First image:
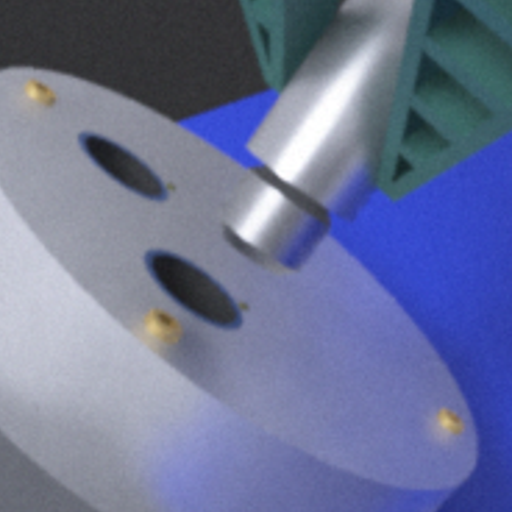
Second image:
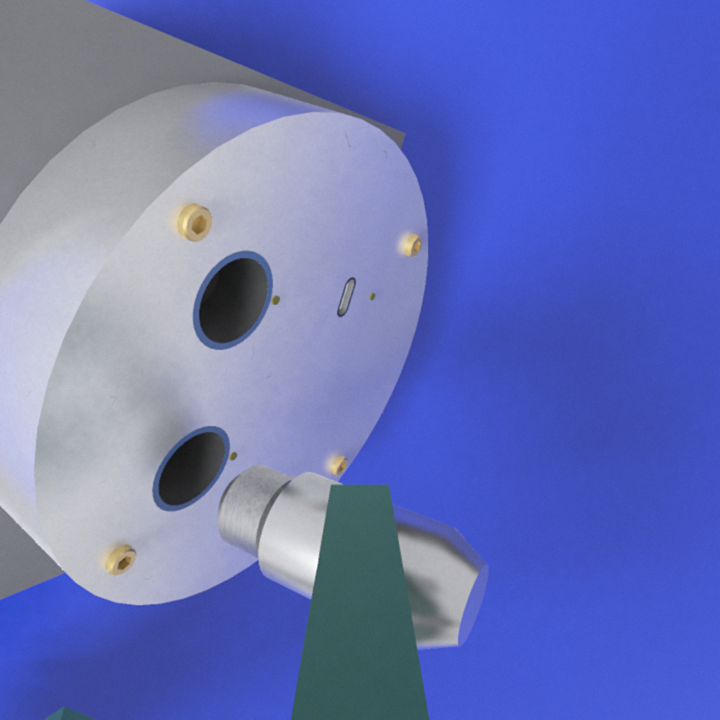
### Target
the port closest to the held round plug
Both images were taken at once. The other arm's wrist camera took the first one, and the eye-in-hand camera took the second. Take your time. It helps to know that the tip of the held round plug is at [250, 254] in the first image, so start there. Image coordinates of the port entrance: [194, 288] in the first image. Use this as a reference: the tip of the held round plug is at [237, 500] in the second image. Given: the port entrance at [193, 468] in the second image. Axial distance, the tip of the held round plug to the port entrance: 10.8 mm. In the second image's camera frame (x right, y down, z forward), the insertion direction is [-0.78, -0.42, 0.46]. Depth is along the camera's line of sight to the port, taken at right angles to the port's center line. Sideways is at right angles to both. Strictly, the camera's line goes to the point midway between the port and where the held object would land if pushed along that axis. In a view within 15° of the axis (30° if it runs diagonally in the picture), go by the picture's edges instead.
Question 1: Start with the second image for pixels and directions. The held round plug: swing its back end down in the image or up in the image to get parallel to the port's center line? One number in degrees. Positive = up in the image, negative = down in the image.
-11

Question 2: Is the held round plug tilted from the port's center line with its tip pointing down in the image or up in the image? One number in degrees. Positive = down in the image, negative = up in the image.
11

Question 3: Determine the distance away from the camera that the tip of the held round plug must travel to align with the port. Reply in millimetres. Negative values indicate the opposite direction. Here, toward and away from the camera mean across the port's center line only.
-3.8

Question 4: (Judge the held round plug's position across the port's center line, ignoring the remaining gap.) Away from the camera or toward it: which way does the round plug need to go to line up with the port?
toward
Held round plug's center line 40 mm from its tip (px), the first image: [393, 51]
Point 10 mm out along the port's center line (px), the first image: [229, 244]
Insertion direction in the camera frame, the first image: [-0.62, 0.71, 0.32]
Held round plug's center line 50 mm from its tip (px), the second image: [467, 601]
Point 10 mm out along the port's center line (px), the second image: [226, 493]
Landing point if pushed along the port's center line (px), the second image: [202, 473]
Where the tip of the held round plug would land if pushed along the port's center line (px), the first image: [212, 301]

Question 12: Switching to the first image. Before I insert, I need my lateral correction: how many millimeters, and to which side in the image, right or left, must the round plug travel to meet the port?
3.7 mm, left

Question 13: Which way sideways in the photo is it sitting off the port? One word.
right
